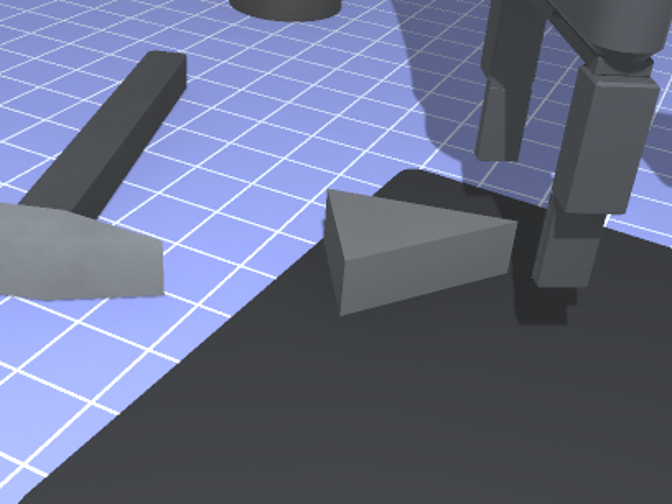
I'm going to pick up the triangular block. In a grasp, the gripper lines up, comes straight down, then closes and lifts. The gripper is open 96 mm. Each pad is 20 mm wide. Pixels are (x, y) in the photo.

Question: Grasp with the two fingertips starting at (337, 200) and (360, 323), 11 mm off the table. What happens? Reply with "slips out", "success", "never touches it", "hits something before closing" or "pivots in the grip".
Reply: success
